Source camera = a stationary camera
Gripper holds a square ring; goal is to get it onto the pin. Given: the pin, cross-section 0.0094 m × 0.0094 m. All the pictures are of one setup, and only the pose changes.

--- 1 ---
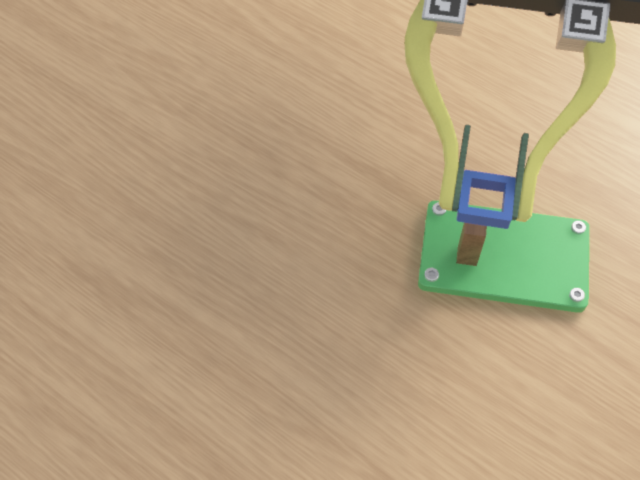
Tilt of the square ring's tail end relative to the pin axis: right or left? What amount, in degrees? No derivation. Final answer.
0.0 degrees
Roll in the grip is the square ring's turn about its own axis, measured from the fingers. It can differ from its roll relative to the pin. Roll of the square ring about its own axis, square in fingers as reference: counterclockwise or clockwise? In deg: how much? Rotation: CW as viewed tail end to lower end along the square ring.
0.0 degrees
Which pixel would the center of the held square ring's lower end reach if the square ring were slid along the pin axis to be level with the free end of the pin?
(474, 239)
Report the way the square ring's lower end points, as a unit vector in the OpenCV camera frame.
[0.02, 0.49, 0.87]
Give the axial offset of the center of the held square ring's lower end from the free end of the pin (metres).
0.0286

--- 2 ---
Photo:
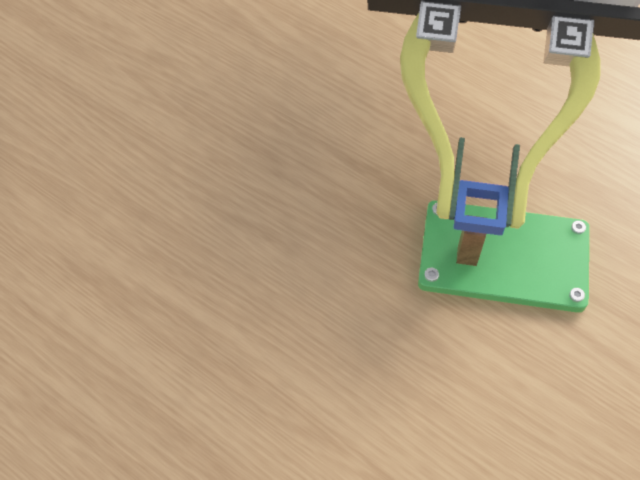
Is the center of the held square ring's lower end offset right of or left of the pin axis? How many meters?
0.0000 m
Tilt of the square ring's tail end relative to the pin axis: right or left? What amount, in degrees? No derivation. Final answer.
0.0 degrees
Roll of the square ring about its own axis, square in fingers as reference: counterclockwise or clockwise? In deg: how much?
0.0 degrees
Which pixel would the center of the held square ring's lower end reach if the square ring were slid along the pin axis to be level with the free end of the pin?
(475, 225)
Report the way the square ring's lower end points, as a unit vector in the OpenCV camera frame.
[0.02, 0.49, 0.87]
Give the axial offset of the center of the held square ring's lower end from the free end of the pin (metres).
0.0111

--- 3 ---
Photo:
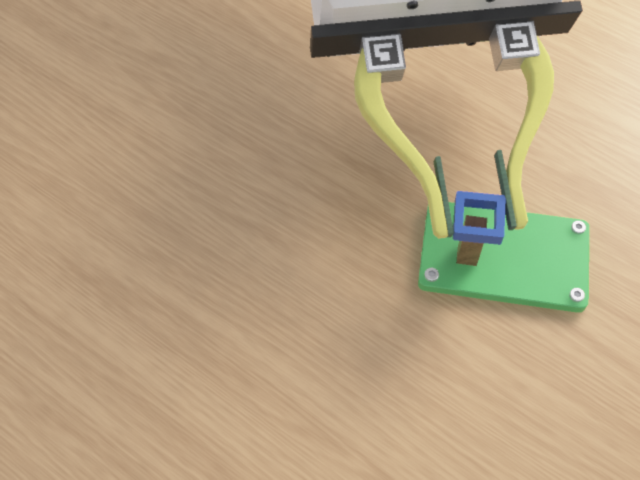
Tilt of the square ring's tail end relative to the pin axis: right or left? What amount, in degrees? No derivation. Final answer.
0.0 degrees
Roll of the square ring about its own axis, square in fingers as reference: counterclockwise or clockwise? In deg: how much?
14.9 degrees clockwise
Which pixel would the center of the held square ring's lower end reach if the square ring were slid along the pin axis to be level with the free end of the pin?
(475, 229)
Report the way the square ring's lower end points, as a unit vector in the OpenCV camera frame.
[0.02, 0.49, 0.87]
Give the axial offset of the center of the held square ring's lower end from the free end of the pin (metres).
0.0062

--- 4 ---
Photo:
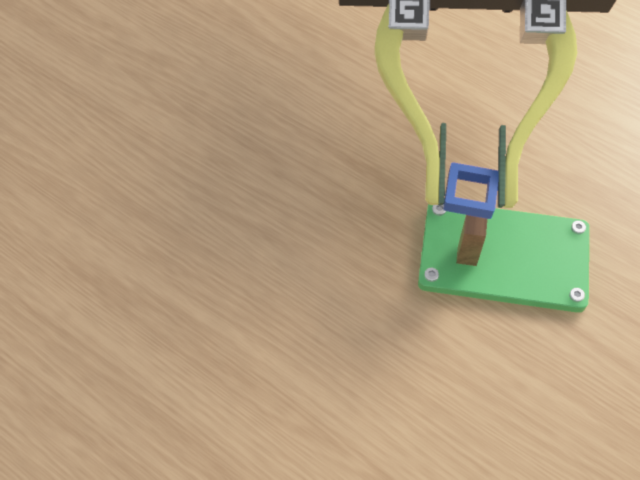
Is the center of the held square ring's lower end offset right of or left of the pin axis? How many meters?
0.0059 m left
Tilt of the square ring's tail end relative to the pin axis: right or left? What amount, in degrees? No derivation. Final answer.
2.7 degrees right
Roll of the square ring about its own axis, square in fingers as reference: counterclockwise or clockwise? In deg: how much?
7.3 degrees clockwise
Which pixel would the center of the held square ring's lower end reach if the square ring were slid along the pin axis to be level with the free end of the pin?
(465, 210)
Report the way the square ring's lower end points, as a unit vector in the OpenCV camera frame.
[-0.03, 0.48, 0.87]
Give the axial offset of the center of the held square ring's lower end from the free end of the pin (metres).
0.0123

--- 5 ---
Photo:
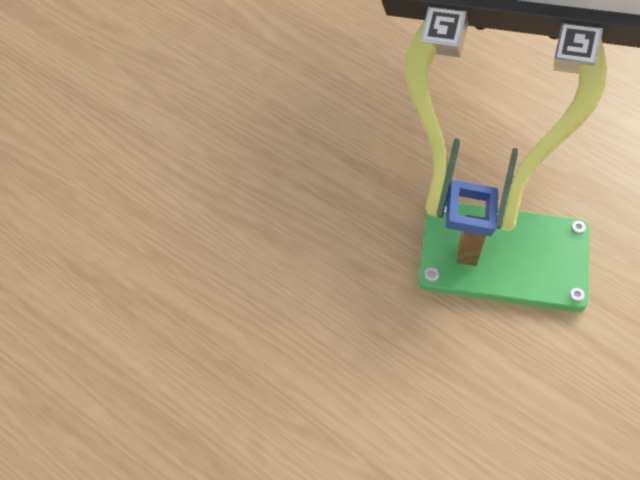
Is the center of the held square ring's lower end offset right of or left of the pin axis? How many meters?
0.0041 m left
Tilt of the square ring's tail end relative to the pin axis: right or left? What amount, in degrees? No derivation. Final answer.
9.0 degrees right
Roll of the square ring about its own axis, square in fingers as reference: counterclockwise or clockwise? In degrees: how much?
10.4 degrees counterclockwise
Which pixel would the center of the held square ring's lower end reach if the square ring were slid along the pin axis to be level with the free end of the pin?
(468, 217)
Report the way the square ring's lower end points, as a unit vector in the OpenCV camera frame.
[-0.13, 0.45, 0.88]
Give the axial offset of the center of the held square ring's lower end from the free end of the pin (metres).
0.0047

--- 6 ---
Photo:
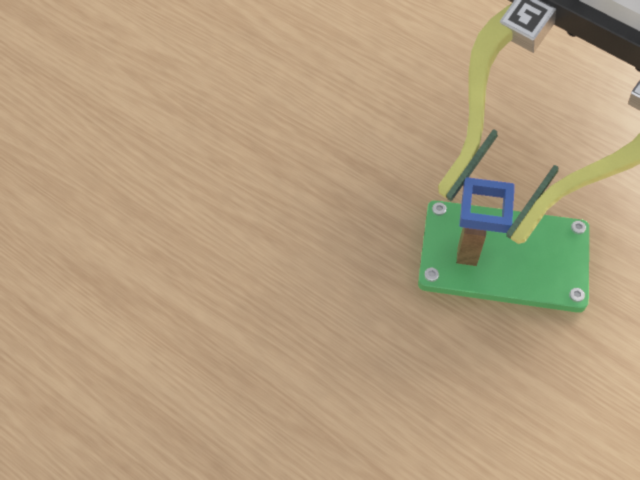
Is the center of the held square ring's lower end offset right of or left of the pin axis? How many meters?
0.0021 m right
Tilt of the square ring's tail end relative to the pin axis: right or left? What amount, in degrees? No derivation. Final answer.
0.0 degrees
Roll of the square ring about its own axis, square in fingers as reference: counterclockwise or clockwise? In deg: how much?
29.0 degrees counterclockwise
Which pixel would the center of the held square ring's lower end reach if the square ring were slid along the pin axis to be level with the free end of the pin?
(480, 226)
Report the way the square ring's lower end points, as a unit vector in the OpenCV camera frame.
[0.02, 0.49, 0.87]
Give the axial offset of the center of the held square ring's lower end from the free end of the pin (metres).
0.0139

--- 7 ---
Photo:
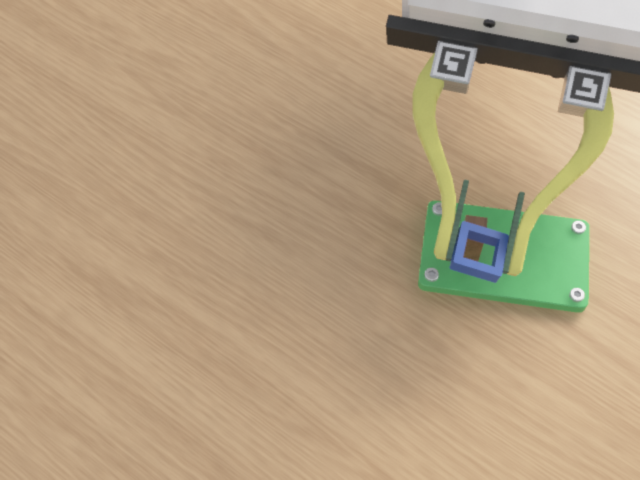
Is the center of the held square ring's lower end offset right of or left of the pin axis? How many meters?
0.0040 m right
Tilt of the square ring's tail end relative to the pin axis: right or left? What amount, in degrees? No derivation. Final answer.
8.2 degrees right
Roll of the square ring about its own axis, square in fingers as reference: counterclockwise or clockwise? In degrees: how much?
0.1 degrees counterclockwise
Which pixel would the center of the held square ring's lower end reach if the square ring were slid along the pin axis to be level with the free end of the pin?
(476, 257)
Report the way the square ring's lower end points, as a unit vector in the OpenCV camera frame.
[-0.13, 0.46, 0.88]
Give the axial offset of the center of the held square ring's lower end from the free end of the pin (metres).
0.0017

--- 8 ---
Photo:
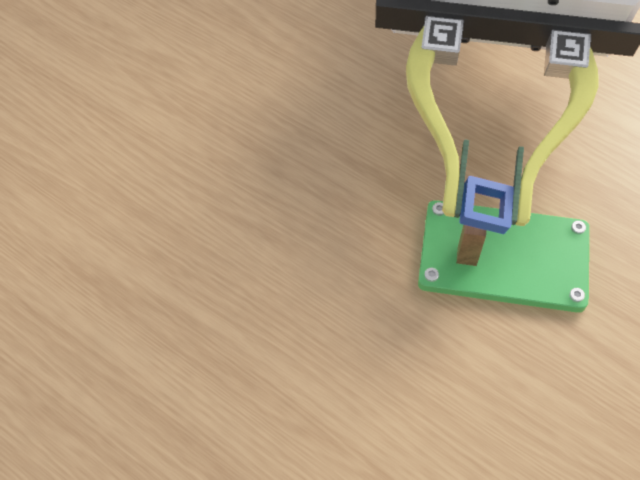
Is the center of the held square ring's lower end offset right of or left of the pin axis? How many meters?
0.0013 m right
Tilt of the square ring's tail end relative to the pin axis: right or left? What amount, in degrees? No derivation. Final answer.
11.9 degrees right
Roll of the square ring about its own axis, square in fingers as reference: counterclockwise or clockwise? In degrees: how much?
0.2 degrees clockwise
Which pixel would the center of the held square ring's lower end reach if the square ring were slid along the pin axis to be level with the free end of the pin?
(482, 213)
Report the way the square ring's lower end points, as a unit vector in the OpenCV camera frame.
[-0.18, 0.43, 0.89]
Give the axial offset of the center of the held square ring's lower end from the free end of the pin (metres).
0.0039
